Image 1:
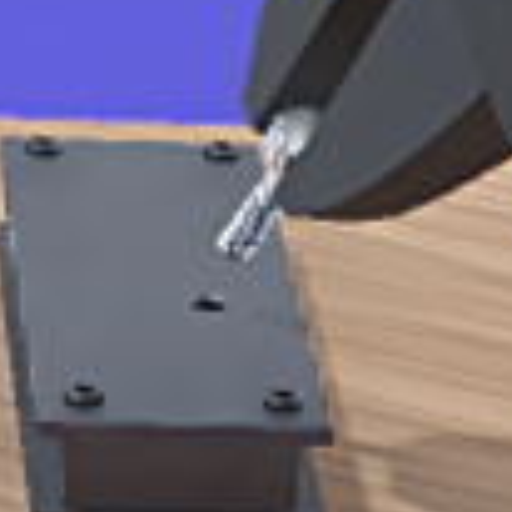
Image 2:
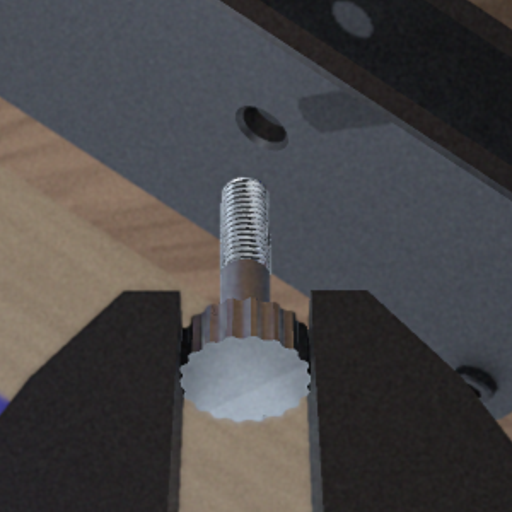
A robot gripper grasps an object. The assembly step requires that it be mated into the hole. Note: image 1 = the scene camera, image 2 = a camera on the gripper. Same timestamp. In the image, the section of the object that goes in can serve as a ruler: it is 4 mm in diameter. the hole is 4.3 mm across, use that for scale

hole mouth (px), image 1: [208, 302]
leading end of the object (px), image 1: [234, 249]
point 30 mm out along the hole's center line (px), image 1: [224, 62]
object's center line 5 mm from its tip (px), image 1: [254, 222]
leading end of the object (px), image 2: [245, 193]
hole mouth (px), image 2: [261, 128]
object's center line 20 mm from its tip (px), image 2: [245, 377]
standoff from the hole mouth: 7.7 mm
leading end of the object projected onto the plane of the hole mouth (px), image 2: [289, 128]
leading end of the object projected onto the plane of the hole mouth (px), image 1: [230, 310]
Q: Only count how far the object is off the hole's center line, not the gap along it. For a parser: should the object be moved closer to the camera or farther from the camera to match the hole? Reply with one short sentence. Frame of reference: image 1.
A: It should be moved farther from the camera.
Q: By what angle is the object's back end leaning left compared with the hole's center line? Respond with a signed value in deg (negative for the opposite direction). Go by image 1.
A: -24.5
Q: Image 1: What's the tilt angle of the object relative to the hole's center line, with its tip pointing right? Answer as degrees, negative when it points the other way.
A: -24.5
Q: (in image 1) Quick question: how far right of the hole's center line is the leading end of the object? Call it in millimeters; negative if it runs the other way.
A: 2.7
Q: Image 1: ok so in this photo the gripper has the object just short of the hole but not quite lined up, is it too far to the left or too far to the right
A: too far to the right
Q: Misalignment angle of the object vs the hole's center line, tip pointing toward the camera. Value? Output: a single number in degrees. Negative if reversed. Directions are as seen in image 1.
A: -22.3
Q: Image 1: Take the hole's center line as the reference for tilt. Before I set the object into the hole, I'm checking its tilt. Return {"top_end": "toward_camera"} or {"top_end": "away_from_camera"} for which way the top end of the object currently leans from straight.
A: {"top_end": "toward_camera"}
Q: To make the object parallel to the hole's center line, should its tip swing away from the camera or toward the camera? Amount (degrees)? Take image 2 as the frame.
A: toward, 25.3°
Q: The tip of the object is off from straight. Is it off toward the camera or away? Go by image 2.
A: away
